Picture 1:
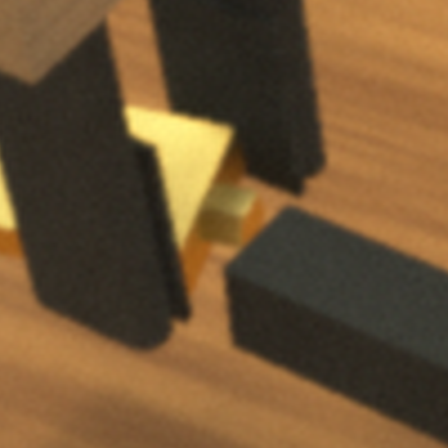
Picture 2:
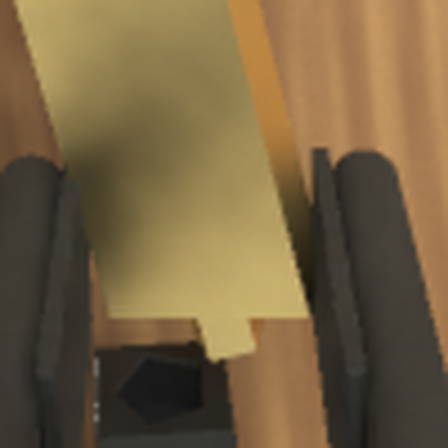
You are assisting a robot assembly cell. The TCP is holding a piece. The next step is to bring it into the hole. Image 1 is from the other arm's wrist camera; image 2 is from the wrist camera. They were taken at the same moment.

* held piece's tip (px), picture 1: [253, 222]
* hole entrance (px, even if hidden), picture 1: [257, 273]
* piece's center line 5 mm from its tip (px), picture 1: [213, 213]
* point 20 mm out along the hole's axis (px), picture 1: [114, 210]
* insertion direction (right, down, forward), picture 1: [0.84, 0.31, -0.44]
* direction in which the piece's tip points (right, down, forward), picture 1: [0.93, 0.18, -0.31]
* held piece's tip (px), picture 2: [230, 334]
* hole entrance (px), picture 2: [162, 386]
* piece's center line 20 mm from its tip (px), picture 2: [177, 142]
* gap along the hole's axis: 5 mm
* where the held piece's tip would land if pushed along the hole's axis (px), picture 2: [232, 382]
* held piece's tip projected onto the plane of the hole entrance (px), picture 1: [290, 238]

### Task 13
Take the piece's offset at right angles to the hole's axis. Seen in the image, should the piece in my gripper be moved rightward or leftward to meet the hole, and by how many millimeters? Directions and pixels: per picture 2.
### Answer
Leftward, 6 mm

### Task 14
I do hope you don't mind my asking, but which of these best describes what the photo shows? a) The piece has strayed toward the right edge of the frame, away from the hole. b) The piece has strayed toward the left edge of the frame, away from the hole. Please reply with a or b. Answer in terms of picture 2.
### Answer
a

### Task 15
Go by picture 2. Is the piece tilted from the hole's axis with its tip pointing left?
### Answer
no

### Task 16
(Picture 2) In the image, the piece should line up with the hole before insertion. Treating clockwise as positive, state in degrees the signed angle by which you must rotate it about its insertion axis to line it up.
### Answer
-19°

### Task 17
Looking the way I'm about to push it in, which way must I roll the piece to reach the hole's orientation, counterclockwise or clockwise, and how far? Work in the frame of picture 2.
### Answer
Counterclockwise, 19°.

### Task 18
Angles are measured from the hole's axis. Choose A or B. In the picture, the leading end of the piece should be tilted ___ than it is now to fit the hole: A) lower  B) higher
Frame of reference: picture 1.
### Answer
A

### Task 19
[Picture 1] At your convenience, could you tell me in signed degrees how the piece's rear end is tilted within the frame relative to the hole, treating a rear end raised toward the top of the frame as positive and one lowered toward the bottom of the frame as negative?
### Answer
-10°
